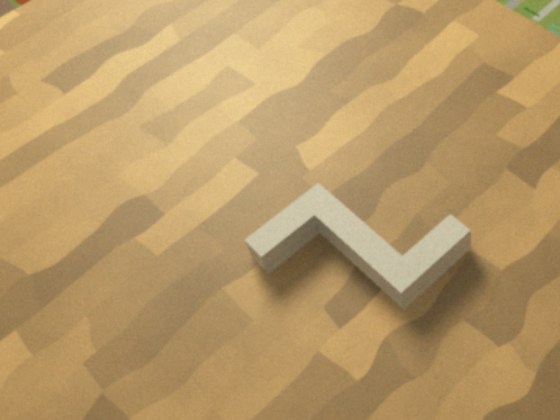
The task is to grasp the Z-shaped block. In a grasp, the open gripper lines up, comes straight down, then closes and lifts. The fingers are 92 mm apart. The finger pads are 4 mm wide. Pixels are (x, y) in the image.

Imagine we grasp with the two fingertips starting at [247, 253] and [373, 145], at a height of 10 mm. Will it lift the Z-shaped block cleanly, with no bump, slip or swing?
No.
